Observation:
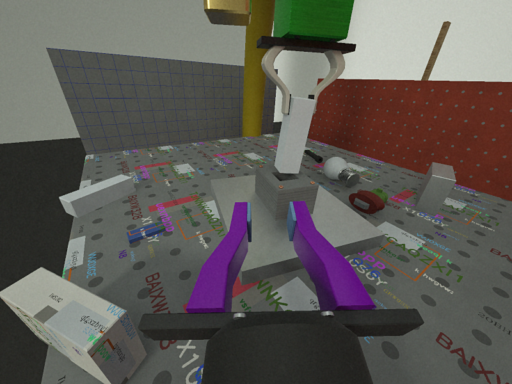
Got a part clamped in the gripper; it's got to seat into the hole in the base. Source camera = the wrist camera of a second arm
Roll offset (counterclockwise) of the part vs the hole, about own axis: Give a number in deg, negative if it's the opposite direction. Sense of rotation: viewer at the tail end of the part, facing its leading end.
-8
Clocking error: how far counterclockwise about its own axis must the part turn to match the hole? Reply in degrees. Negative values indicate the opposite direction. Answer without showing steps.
8
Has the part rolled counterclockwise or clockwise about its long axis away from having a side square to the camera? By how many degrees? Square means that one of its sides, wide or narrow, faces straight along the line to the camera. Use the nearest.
counterclockwise, 23 degrees
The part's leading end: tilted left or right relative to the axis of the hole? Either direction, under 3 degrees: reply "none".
left
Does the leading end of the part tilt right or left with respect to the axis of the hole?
left
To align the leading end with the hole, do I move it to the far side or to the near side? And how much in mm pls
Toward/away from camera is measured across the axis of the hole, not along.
Hard to tell from this view: probably between 10.0 mm to the near side and 4.0 mm to the far side. A closer look or another angle would help.
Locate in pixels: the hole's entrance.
[284, 175]
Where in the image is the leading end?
[285, 170]
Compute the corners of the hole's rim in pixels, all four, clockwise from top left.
[271, 172], [289, 170], [299, 178], [279, 181]
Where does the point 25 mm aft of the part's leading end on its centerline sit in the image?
[289, 151]
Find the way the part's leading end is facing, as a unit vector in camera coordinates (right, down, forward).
[-0.12, 0.88, 0.46]
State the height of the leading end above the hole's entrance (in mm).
5.9 mm
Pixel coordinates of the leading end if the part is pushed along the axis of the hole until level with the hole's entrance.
[285, 174]
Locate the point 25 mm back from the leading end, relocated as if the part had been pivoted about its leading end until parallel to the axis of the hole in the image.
[288, 151]
